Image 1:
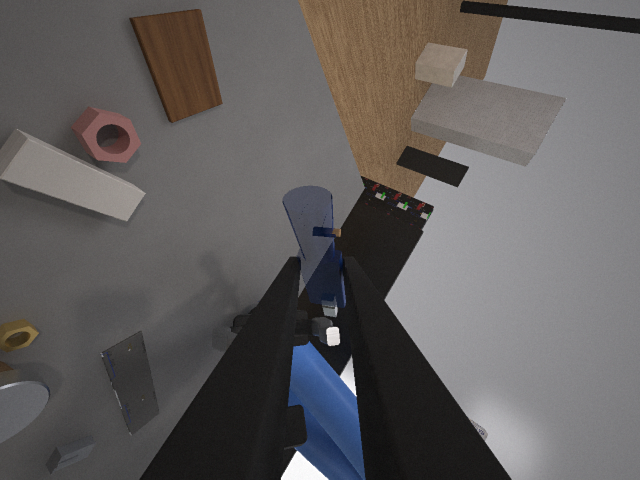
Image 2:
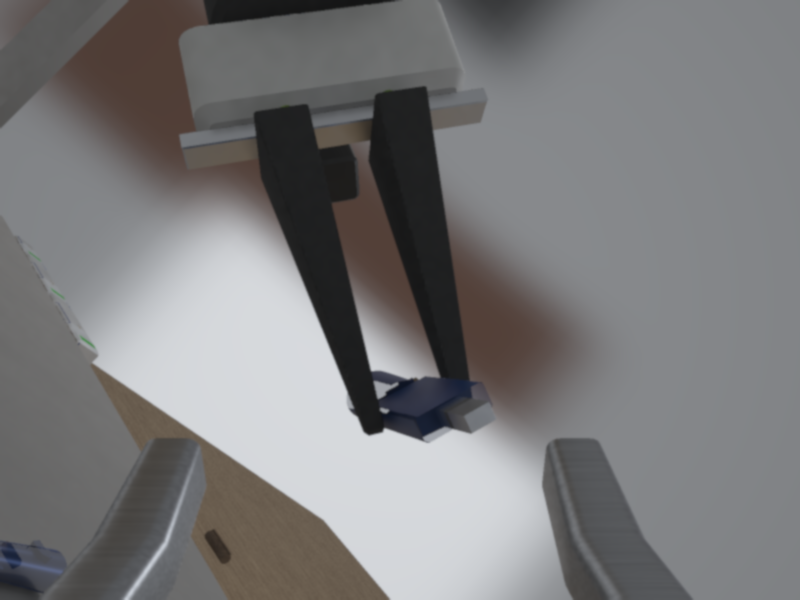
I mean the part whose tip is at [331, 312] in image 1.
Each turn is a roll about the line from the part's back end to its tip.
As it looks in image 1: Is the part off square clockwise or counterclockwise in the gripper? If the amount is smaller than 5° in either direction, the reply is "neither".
Clockwise
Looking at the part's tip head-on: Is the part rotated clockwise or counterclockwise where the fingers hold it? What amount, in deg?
Counterclockwise, 14.2°
